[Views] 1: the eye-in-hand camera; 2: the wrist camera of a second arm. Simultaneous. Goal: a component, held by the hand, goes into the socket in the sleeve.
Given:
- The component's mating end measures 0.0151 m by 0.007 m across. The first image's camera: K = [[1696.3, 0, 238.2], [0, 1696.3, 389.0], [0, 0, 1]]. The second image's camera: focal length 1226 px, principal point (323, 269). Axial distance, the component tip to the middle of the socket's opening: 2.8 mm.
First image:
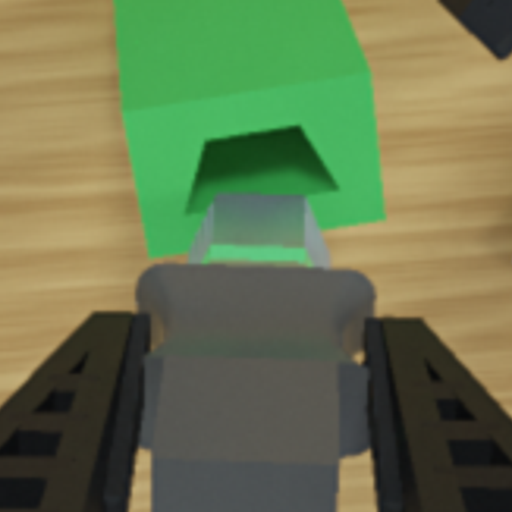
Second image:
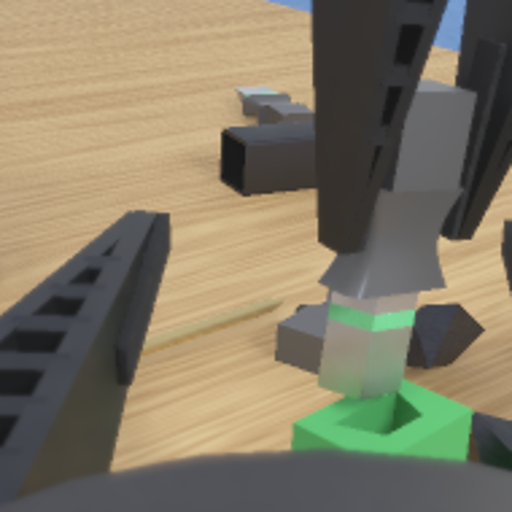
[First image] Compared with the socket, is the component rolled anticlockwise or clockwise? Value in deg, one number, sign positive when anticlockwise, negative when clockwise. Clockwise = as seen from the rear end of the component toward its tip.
-8.7
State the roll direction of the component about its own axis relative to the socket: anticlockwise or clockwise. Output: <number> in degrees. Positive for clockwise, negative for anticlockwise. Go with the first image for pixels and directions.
+8.7
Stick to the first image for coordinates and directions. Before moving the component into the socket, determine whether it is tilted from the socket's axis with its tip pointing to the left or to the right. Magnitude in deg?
7.1 deg right
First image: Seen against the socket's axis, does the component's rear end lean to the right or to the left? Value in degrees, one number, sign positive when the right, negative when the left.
-7.1
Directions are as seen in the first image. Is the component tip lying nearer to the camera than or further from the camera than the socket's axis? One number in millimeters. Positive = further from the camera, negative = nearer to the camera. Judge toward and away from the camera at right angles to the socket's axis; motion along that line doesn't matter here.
+4.9
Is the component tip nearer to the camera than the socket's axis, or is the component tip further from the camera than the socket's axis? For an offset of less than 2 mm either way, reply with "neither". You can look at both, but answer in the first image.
further
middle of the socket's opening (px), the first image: (257, 168)
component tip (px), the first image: (260, 223)
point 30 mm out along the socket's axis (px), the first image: (289, 309)
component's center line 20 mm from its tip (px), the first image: (254, 321)
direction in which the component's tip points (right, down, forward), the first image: [0.04, -0.54, 0.84]
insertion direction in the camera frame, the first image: [-0.09, -0.53, 0.84]
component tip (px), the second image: (365, 388)
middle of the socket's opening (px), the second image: (385, 415)
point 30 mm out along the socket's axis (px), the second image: (404, 241)
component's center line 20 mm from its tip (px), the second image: (386, 271)
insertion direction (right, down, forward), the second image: [-0.08, 0.92, 0.37]
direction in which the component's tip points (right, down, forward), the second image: [-0.16, 0.95, 0.28]
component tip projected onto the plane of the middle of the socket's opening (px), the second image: (363, 403)
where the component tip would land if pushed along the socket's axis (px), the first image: (257, 211)
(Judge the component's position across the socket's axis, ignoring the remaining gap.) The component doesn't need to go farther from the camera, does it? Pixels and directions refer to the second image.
No, it doesn't.
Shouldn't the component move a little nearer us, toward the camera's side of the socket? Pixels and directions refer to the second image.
Yes
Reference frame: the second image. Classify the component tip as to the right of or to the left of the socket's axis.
left
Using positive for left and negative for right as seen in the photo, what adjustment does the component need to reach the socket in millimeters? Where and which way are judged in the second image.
-3.7 mm
